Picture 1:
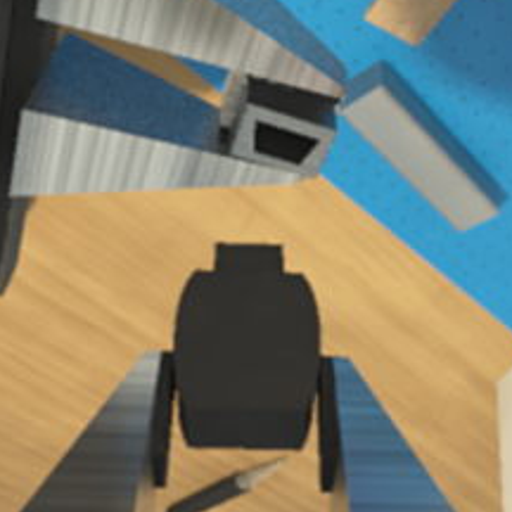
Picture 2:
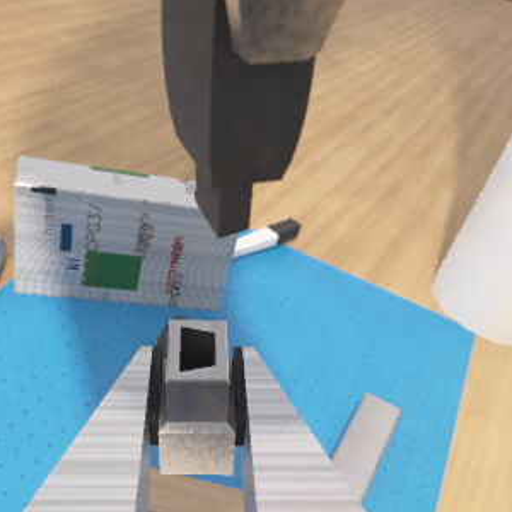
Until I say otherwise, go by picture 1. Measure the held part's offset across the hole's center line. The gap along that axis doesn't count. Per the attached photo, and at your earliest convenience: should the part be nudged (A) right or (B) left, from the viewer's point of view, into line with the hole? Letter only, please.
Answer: A

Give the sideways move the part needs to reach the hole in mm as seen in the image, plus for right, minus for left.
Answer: +5 mm

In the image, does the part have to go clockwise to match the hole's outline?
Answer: Yes.

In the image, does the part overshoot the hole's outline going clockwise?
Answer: No.

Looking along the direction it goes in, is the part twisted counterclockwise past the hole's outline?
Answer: Yes.

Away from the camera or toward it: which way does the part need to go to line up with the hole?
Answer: toward

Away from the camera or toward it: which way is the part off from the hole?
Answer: away
